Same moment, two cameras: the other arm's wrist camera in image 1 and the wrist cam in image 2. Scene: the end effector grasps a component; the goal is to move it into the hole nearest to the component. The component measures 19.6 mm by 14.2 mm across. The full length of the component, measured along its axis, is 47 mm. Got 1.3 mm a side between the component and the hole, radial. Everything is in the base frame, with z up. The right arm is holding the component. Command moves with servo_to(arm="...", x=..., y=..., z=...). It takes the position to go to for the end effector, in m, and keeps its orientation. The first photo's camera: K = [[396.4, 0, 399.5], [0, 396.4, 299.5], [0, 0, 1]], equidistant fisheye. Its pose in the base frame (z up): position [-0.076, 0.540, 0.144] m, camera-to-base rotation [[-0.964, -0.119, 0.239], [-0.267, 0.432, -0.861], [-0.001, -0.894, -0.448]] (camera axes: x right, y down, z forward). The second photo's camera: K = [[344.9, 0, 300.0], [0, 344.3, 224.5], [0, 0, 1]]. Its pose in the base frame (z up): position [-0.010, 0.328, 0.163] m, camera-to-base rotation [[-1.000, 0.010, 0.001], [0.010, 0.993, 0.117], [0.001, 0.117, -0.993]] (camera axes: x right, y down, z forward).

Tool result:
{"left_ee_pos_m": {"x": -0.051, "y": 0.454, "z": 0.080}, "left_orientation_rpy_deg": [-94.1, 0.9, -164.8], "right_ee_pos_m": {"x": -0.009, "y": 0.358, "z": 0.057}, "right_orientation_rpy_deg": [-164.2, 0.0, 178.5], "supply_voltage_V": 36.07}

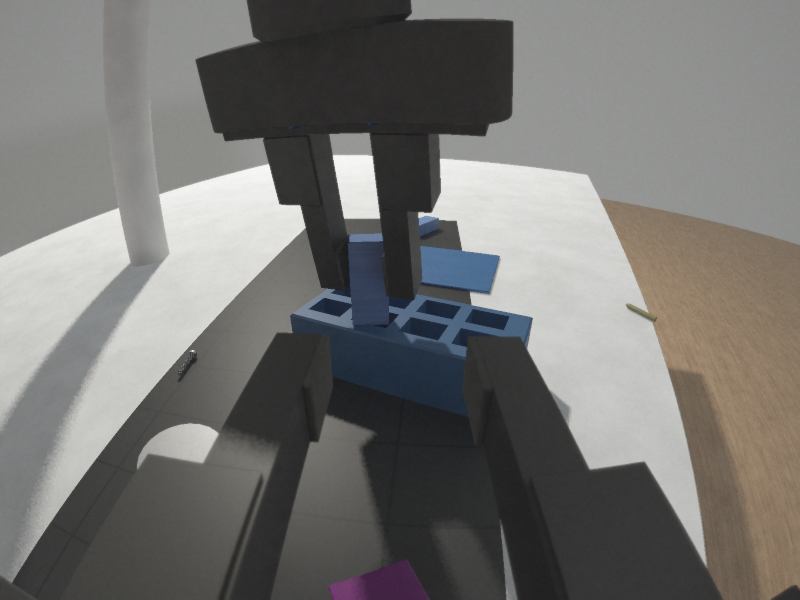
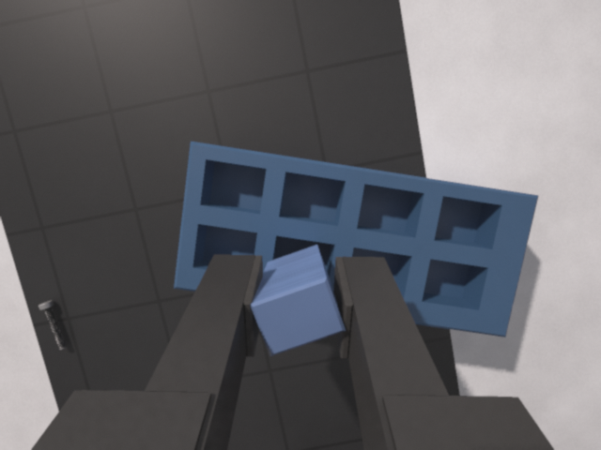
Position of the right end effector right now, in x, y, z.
{"x": -0.009, "y": 0.358, "z": 0.057}
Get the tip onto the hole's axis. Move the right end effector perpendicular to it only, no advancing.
servo_to(arm="right", x=-0.010, y=0.355, z=0.057)
